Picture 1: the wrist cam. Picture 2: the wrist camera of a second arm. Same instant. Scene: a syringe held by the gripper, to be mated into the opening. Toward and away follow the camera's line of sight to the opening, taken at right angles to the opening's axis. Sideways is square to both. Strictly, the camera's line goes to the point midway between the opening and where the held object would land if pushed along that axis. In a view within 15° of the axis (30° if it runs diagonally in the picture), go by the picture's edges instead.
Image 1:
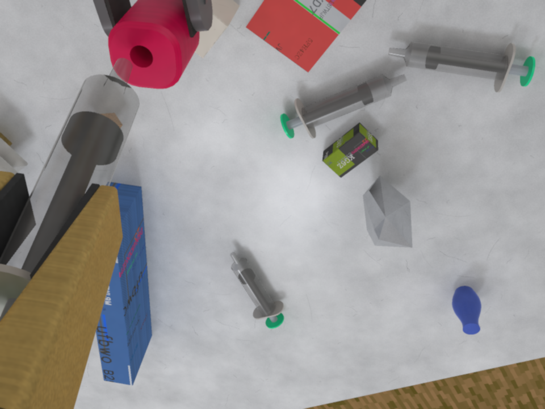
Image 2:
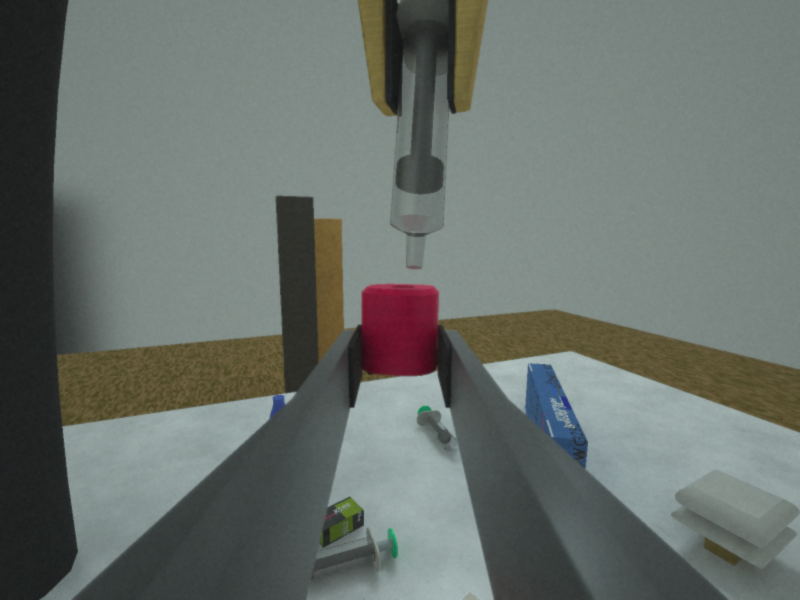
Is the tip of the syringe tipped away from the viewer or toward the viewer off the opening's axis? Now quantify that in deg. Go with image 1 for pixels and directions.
13° toward
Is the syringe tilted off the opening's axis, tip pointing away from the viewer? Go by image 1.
no
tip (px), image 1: [124, 64]
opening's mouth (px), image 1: [141, 56]
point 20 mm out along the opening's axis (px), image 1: [118, 88]
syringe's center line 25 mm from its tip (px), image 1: [97, 127]
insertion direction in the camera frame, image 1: [0.14, -0.63, 0.76]
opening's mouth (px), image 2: [403, 286]
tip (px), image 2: [414, 267]
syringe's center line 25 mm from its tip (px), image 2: [418, 188]
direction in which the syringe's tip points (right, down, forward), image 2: [-0.06, 0.99, -0.15]
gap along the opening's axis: 5.7 mm
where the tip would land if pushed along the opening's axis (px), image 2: [413, 286]
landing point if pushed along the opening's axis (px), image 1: [130, 55]
